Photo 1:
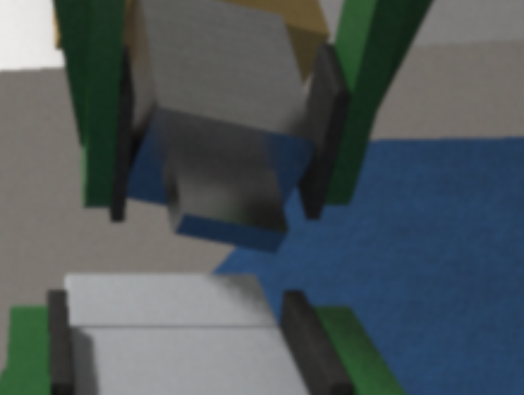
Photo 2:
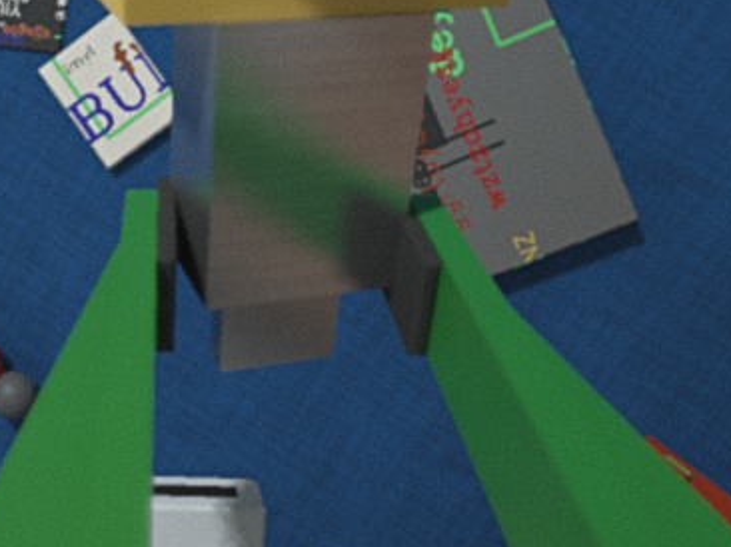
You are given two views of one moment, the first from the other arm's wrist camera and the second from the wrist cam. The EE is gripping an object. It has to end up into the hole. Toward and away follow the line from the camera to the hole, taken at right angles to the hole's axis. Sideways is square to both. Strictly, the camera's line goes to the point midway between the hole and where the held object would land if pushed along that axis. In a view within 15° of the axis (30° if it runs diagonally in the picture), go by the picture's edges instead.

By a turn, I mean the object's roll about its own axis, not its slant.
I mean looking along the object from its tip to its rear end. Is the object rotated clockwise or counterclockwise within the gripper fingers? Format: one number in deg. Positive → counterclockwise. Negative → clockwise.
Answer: -15
